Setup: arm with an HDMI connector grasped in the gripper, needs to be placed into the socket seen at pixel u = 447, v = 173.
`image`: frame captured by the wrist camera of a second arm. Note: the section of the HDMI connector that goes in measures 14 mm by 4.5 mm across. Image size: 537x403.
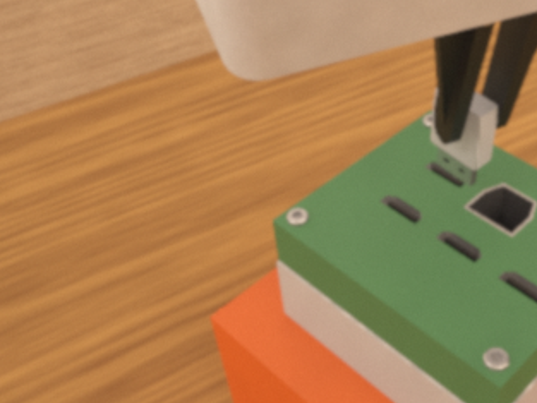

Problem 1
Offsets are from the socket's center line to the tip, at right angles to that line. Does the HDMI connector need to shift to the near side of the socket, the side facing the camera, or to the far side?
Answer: far
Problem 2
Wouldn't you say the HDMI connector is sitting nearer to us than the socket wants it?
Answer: Yes
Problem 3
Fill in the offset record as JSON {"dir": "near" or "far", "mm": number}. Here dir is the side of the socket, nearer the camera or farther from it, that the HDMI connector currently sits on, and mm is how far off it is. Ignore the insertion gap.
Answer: {"dir": "near", "mm": 8}
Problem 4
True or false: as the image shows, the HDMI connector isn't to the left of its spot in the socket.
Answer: True
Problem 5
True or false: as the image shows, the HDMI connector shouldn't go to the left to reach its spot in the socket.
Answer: False
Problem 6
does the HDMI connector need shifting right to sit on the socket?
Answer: no
